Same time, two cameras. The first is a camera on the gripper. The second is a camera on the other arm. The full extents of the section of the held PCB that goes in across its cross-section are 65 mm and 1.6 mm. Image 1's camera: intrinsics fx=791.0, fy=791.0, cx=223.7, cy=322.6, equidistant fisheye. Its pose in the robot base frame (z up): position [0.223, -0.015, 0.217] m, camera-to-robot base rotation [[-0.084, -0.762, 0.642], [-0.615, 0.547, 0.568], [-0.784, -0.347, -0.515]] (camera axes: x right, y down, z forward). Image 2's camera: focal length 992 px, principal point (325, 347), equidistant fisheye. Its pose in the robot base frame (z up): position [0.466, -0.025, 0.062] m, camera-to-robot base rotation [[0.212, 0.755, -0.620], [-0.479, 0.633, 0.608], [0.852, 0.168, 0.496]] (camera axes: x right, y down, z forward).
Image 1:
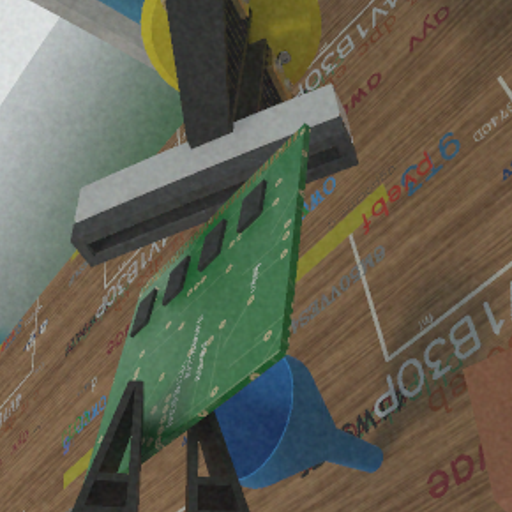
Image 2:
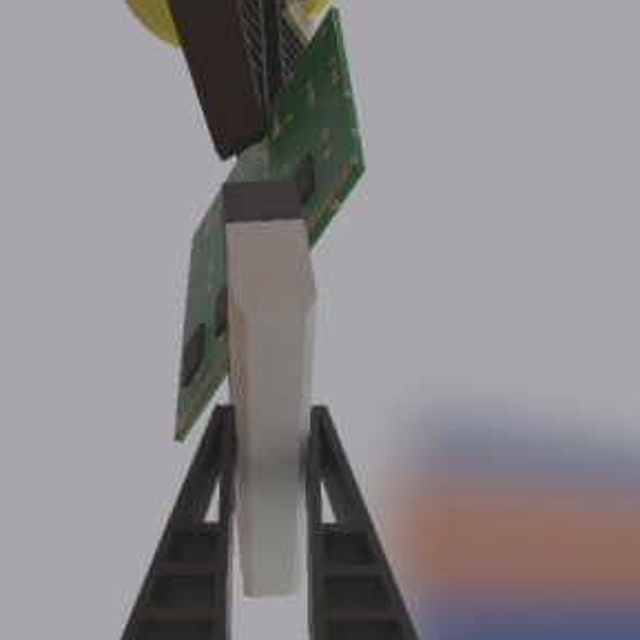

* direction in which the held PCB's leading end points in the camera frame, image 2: [0.05, 0.65, -0.75]
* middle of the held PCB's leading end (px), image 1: (217, 214)

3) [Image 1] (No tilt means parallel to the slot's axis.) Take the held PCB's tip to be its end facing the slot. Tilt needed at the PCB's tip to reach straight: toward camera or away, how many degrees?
Toward, 2°

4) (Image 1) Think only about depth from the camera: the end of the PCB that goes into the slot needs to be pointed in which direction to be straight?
Toward the camera
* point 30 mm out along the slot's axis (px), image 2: (244, 238)
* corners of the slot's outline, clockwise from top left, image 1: (88, 245), (335, 147), (341, 158), (95, 254)
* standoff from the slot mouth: 6.5 mm
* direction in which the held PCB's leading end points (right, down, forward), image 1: [0.13, -0.70, 0.70]
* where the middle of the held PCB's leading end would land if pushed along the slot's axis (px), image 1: (217, 197)

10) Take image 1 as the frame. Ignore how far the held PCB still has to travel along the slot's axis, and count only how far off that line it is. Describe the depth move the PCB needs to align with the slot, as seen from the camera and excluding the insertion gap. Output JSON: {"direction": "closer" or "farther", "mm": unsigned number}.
{"direction": "farther", "mm": 1.7}

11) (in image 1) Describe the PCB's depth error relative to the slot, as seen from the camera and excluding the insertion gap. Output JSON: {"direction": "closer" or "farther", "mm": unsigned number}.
{"direction": "closer", "mm": 1.7}

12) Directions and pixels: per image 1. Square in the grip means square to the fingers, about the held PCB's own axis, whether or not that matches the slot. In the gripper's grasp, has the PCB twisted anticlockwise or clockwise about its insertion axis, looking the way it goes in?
Clockwise

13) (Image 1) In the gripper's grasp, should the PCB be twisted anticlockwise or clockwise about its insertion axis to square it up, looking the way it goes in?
Anticlockwise

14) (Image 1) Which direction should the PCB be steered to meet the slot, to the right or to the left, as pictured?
It should be steered to the left.
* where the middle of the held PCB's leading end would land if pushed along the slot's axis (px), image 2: (262, 349)
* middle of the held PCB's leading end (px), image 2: (258, 320)
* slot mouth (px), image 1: (208, 203)
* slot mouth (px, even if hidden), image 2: (258, 360)
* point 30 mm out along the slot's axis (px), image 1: (208, 290)

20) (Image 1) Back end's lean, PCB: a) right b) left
b
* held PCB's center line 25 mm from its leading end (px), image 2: (259, 234)
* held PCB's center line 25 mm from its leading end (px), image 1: (201, 286)

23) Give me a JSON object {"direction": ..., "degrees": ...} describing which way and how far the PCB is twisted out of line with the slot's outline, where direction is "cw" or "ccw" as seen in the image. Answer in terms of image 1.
{"direction": "ccw", "degrees": 28}

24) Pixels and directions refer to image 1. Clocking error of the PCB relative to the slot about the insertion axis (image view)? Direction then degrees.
CCW 28 deg
